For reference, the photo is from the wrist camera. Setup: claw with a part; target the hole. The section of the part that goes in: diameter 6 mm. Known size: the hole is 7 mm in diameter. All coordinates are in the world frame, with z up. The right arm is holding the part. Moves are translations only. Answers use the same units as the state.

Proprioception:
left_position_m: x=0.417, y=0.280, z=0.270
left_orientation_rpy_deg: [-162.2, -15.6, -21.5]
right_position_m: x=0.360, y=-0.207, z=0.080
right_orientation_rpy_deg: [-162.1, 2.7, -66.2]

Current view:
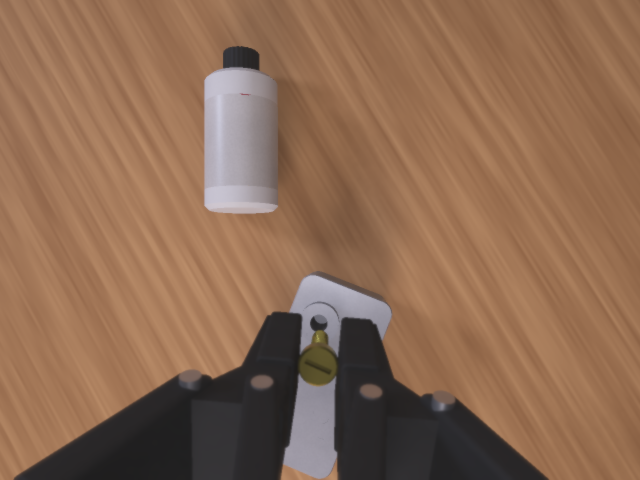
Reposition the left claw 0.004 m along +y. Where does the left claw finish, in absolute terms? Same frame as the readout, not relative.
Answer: x=0.417, y=0.284, z=0.270
